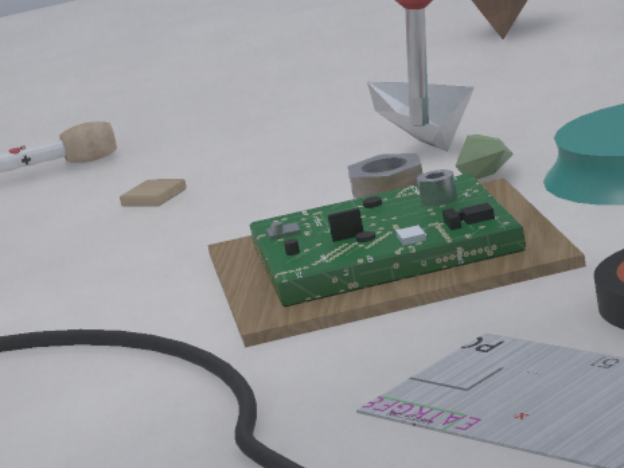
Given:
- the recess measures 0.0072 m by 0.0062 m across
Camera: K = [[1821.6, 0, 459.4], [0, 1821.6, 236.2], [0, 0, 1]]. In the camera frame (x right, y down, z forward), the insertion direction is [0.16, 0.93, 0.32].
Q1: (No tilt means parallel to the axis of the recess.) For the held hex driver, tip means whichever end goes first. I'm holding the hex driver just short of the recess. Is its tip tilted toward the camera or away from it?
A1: Away from the camera.

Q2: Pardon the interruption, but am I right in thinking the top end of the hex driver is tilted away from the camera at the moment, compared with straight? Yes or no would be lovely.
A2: No

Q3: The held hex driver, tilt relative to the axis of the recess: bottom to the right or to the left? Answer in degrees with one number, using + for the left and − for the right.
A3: 7

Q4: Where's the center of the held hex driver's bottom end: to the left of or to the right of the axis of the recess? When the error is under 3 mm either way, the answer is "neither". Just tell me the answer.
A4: neither

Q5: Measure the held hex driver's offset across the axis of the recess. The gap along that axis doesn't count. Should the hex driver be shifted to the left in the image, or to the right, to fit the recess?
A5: It should be shifted to the right.

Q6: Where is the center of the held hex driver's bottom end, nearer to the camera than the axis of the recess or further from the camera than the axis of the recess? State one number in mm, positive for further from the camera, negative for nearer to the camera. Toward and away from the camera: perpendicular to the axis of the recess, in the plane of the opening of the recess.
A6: -2.6

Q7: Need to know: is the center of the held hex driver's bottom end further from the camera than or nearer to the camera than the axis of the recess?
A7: Nearer

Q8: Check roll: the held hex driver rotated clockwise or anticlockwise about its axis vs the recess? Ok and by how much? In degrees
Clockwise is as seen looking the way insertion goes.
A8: Can't tell exactly from this view: probably between 1 degree clockwise and 32 degrees anticlockwise. A closer look or another angle would help.
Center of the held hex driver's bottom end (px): (419, 124)
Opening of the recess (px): (435, 175)
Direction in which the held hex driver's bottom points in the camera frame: [0.03, 0.92, 0.40]
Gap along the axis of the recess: 19.0 mm
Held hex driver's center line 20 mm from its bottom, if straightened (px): (409, 64)
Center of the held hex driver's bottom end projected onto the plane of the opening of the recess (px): (428, 179)
